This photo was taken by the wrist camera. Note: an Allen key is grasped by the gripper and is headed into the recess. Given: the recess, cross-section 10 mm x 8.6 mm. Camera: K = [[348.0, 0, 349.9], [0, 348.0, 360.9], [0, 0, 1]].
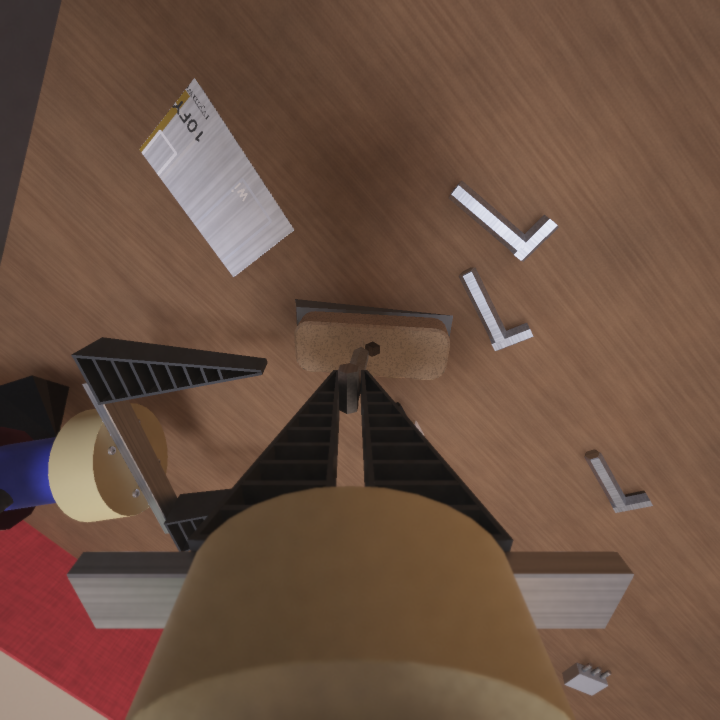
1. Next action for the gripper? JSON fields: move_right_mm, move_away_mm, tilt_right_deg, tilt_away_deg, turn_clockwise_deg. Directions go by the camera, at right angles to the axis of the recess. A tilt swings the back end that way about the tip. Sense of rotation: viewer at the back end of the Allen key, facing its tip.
{"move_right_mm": 5.7, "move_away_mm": -1.0, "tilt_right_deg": 2, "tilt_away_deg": 1, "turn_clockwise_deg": 1}
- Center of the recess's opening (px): (372,349)
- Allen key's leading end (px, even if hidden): (361,353)
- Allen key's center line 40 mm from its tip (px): (350,393)
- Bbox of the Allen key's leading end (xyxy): [354, 347, 367, 360]
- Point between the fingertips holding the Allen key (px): (350,385)
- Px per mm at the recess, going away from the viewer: 1.6
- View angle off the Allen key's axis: 28°
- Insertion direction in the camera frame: [0.12, -0.48, 0.87]
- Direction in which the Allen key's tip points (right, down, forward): [0.15, -0.46, 0.87]
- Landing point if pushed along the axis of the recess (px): (362,349)
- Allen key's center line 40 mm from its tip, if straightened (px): (353,394)
